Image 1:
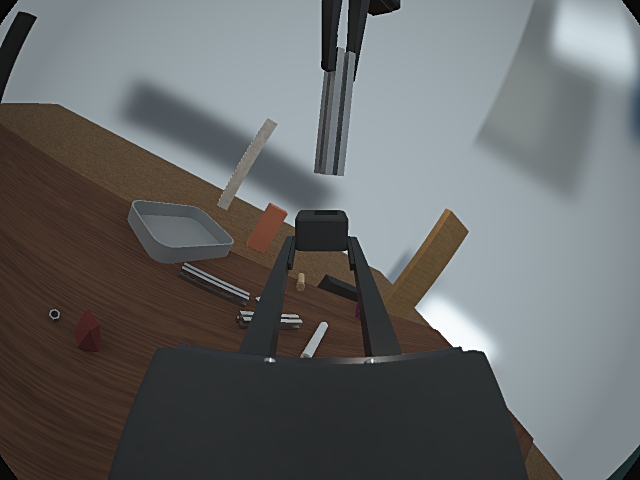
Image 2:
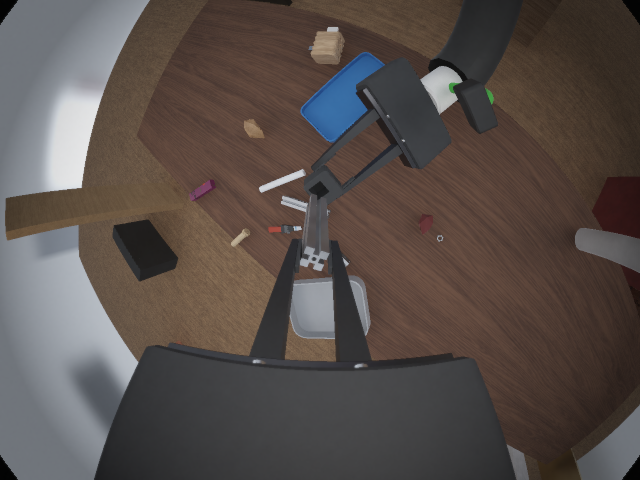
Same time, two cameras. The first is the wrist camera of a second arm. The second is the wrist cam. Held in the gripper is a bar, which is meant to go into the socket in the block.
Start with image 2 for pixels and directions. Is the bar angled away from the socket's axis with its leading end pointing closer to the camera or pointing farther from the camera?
Farther

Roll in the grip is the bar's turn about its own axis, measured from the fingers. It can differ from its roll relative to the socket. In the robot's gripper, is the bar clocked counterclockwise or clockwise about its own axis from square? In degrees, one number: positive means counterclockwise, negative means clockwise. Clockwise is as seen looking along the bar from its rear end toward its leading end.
-17.7

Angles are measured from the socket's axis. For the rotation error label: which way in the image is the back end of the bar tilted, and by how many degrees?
Left, 2.7°

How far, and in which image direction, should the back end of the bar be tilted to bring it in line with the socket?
2.7° to the right

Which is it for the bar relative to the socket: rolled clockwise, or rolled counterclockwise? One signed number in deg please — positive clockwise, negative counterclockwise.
-31.3

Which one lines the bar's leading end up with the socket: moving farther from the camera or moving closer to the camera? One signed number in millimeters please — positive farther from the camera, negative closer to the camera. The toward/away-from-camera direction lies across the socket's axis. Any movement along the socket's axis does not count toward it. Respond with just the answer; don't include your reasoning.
-0.8
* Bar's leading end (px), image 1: (328, 174)
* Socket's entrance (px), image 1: (326, 212)
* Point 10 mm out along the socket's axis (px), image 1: (326, 198)
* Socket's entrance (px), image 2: (318, 190)
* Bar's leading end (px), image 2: (316, 202)
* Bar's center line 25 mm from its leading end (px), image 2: (315, 213)
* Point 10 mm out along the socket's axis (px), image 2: (319, 194)
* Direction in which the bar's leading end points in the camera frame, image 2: [0.00, -0.52, 0.86]
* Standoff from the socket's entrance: 26.4 mm
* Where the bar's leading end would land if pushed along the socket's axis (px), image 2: (315, 191)
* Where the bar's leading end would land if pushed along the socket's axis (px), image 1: (328, 211)
